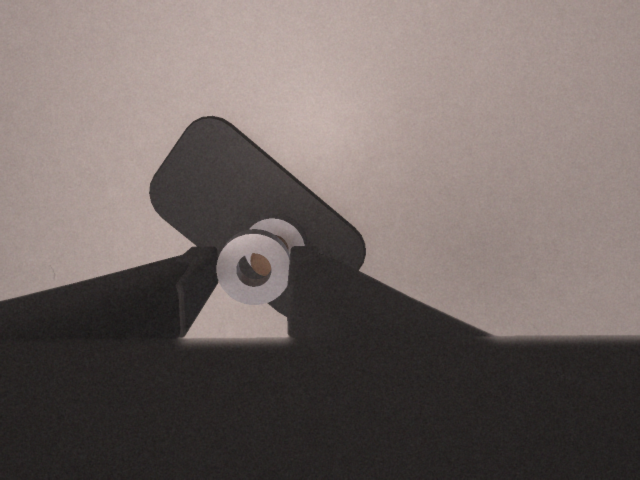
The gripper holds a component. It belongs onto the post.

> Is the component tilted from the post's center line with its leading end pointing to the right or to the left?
Left
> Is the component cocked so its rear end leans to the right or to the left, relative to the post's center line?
Right
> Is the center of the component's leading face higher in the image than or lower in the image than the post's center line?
Higher
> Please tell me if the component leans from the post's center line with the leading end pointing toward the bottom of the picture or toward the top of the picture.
Down
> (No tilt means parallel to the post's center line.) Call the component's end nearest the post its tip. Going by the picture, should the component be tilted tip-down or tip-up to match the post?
tip-up
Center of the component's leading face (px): (255, 263)
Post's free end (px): (264, 262)
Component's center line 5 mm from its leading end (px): (254, 268)
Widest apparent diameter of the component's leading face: 71 px
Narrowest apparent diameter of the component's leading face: 67 px
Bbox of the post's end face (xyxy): [252, 251, 276, 274]
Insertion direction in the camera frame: [0.14, -0.29, 0.95]
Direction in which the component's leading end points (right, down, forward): [-0.05, -0.22, 0.97]
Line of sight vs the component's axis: 16 degrees
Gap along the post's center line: 4.1 mm
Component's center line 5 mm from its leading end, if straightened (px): (251, 269)
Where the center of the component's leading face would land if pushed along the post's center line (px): (258, 258)
